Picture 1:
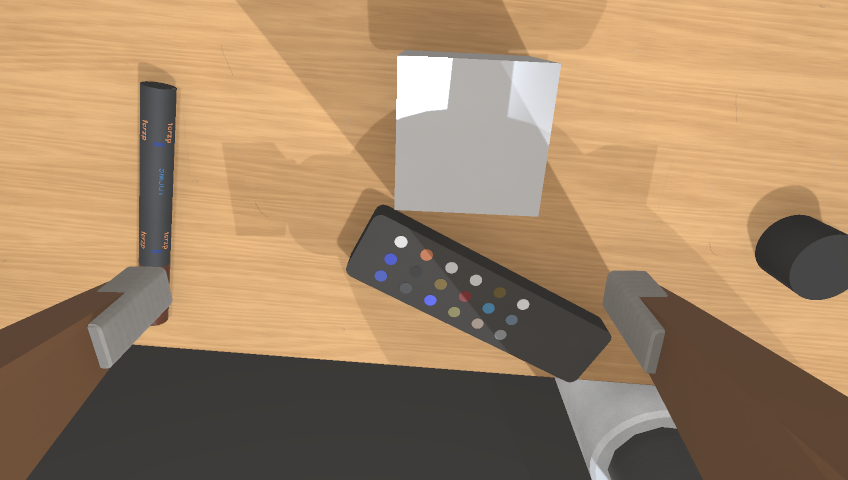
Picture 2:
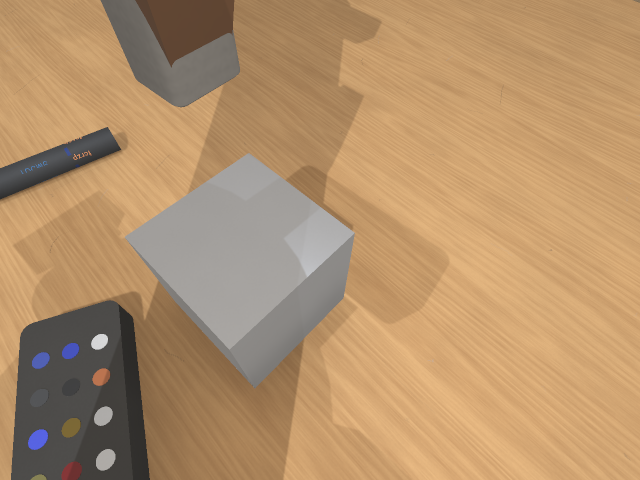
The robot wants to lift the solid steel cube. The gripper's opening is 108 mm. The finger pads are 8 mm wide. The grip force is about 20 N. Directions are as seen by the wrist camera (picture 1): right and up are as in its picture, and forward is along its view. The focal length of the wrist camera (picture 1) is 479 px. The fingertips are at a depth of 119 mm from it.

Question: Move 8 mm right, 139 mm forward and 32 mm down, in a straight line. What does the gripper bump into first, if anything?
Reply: Nothing

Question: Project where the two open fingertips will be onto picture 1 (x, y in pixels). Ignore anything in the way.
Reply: (321, 320) and (521, 322)

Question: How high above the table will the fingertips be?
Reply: 37 mm

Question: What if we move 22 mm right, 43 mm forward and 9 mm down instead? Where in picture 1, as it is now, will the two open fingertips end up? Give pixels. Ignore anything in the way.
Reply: (303, 299) and (622, 302)

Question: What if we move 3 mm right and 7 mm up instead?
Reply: (180, 255) and (614, 258)

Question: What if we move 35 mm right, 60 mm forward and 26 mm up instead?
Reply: (349, 199) and (638, 201)

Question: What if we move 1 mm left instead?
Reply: (166, 285) and (600, 288)

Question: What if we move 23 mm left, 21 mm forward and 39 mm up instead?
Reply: (129, 144) and (498, 146)

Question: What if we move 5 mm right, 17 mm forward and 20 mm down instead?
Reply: (219, 349) and (598, 353)
